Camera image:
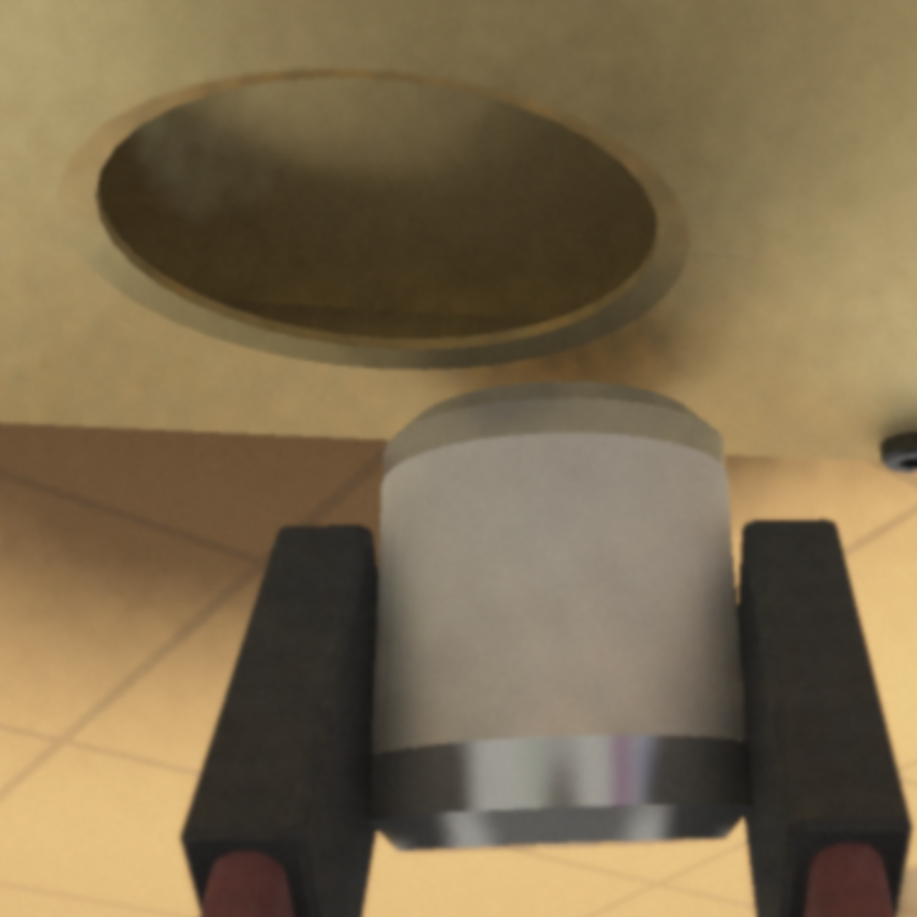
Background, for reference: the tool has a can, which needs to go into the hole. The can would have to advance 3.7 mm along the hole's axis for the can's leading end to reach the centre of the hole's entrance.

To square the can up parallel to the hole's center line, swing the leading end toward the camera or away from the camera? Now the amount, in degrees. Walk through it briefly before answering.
If it were straight, the can would be seen about 70° from end-on
It's seen about 72° from end-on
Its tail end leans 72 - 70 = 2° away from the camera, so its leading end points toward the camera
Answer: 2° away

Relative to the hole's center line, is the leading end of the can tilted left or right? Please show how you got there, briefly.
Leading end at (555, 430)
30 mm back along its center line: (562, 839)
If it were straight, that would be at (552, 839)
The difference has a component of 11.4 px right
At about 14.28 px/mm, that's 11.4 / 14.28 = 0.8 mm
Its tail end leans asin(0.8 / 30) = 2° that way, so its leading end points left
Answer: left

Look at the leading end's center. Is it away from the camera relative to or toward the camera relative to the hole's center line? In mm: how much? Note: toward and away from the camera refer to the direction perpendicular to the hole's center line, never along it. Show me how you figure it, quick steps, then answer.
Leading end at (555, 430), hole at (384, 251)
Gap along the axis ≈ 3.7 mm
Pushed straight in, it lands at (555, 387)
Its miss has a component of 128.4 px away from the camera
Scale that way ≈ 5.69 px/mm
Offset = 128.4 / 5.69 = 22.6 mm
Answer: 22.6 mm away
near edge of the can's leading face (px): (565, 381)
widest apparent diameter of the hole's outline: 565 px
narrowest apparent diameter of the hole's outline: 263 px
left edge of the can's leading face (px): (411, 430)
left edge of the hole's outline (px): (102, 240)
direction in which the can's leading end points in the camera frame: [-0.04, -0.90, 0.43]
